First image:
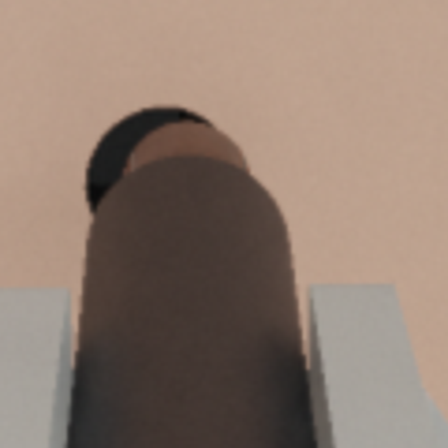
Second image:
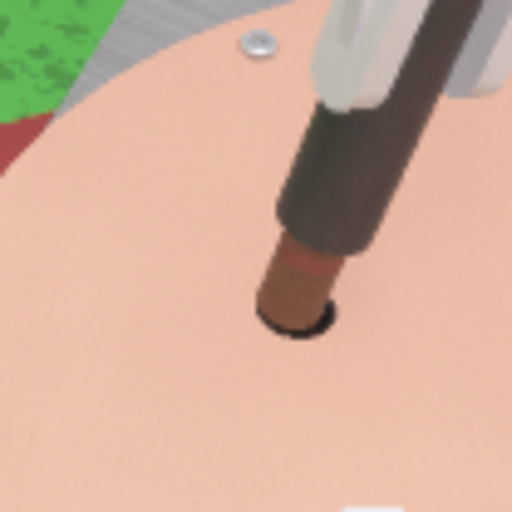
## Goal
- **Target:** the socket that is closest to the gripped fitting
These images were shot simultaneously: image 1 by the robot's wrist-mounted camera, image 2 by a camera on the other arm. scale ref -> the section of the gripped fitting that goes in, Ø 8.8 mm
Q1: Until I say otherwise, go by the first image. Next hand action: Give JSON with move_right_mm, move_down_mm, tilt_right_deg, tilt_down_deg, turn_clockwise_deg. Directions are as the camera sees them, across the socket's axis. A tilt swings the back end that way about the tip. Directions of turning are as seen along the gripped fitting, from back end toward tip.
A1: {"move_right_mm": -1.7, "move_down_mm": 0.2, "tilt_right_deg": 14, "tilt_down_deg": 0, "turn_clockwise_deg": 0}
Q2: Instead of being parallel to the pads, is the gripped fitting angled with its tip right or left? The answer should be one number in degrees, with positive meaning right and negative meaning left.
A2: 0
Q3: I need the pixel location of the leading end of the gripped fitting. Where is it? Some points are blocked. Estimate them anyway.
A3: (187, 180)
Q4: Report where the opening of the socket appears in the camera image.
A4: (160, 179)
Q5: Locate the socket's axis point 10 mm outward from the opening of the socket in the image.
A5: (195, 224)
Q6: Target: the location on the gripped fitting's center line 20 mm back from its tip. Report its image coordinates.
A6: (188, 281)
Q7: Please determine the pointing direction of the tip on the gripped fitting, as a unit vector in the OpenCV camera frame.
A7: [0.01, -0.24, 0.97]
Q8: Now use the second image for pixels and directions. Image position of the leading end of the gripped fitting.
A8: (286, 307)
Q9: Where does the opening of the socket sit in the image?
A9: (296, 309)
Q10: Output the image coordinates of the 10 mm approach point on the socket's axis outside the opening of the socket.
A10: (305, 255)
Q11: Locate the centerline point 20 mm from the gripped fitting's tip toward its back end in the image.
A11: (338, 189)
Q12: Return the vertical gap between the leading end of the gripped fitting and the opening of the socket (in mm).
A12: 1.2
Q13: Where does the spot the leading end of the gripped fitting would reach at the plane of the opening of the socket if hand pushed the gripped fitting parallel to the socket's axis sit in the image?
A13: (285, 313)
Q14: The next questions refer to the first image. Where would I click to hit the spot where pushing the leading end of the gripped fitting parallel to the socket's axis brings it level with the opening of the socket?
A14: (183, 175)
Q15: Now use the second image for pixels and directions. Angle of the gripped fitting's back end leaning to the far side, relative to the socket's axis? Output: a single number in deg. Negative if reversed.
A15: +9
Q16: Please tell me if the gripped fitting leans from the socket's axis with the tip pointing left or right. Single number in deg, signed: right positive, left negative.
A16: -11
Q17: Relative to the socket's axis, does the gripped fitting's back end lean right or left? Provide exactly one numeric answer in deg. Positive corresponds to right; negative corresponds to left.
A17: +11
